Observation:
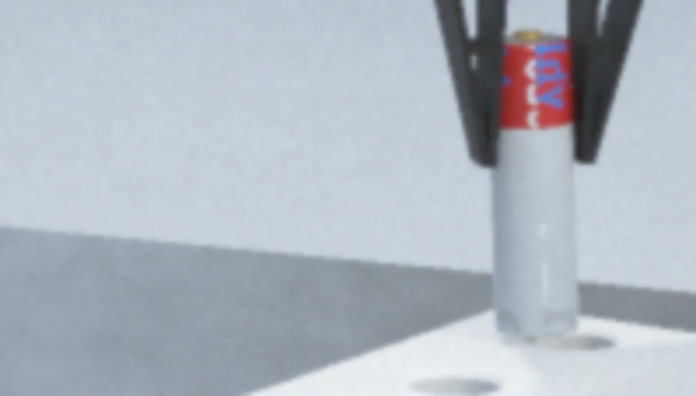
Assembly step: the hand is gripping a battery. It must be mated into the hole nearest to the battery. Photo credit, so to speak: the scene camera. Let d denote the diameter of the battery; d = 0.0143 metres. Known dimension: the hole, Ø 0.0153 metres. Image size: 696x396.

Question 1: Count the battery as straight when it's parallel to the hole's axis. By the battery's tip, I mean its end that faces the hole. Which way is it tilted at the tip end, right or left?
right
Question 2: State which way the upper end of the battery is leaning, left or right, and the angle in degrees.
Left, 3 degrees
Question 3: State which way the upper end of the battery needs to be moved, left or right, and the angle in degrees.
Right, 3 degrees
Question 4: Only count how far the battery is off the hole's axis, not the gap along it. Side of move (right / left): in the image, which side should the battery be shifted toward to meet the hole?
Right
